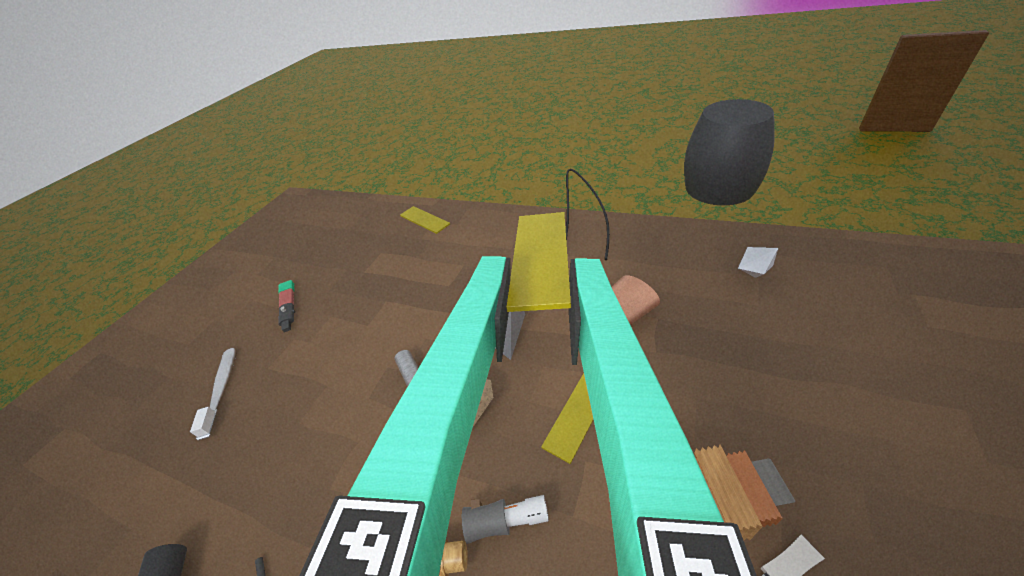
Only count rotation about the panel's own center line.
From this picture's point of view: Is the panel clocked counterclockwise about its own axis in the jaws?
yes

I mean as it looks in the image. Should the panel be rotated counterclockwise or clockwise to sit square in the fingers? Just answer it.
clockwise
